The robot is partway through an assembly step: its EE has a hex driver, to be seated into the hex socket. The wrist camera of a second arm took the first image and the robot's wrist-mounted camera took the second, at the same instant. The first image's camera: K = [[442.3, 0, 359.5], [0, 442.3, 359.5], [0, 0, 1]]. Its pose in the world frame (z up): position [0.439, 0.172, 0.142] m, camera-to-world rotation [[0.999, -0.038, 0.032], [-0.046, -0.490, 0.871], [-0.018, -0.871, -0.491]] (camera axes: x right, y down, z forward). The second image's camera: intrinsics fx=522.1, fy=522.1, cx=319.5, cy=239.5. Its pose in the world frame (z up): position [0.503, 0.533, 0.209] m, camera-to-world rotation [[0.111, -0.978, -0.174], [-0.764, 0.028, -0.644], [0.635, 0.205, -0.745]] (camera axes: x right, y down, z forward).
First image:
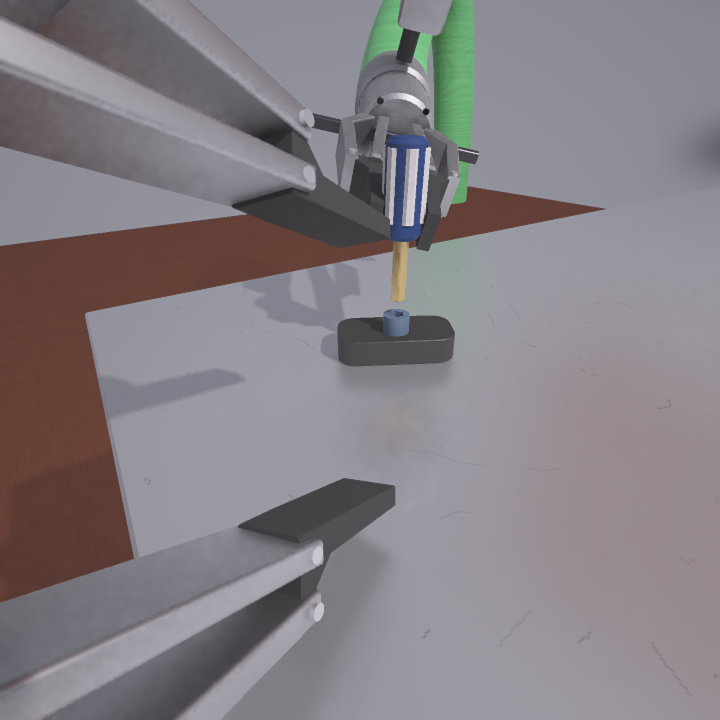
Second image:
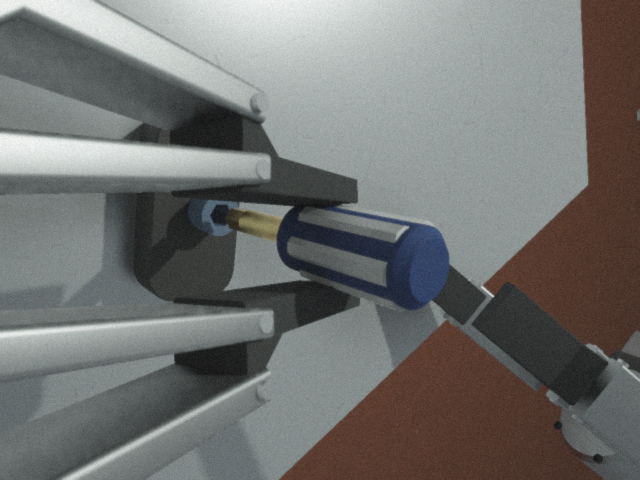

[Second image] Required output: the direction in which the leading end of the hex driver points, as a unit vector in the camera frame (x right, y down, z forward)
[-0.66, -0.18, 0.73]
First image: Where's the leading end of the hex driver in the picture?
(397, 299)
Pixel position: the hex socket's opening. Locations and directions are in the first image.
(396, 314)
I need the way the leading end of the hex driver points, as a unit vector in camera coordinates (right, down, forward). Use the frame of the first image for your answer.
[-0.01, 0.86, 0.52]
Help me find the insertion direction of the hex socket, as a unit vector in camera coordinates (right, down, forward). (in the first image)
[0.02, 0.87, 0.49]
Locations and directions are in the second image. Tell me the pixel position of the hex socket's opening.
(221, 215)
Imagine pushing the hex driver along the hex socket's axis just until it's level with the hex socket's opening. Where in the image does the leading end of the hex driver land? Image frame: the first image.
(397, 314)
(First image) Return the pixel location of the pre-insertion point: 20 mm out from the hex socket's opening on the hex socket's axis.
(397, 284)
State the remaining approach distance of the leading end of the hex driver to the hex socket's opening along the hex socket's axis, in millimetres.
9.7 mm
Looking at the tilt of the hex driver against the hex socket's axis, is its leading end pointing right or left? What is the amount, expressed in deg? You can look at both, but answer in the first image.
Left, 1.9°
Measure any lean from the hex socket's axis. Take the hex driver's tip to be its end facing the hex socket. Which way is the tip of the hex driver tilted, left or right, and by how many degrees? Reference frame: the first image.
Left, 1.9 degrees
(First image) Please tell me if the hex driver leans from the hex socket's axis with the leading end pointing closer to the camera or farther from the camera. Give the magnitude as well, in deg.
Farther, 1.6°
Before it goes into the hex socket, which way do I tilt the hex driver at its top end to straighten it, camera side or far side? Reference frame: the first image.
Far side
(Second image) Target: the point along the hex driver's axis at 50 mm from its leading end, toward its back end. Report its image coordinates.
(321, 241)
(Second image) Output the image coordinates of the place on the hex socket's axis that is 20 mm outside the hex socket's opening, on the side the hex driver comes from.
(248, 224)
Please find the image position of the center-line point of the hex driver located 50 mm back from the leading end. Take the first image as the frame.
(402, 218)
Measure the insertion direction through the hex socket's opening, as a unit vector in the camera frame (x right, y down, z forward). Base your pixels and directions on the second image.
[-0.64, -0.20, 0.74]
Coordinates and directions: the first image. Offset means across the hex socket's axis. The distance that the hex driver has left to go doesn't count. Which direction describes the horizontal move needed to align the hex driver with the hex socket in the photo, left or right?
Left
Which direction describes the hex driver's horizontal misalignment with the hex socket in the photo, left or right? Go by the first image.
Right
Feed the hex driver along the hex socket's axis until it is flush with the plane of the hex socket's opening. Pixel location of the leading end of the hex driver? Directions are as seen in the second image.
(221, 213)
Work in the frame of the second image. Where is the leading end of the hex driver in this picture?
(234, 218)
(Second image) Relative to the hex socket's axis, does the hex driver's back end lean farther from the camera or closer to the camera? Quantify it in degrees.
Farther, 1.2°
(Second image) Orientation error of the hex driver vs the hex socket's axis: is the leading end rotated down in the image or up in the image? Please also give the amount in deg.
Down, 2.1°
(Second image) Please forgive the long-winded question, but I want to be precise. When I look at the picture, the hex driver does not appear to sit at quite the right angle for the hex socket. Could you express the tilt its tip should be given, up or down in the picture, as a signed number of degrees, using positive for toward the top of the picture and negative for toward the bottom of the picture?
+2.1°
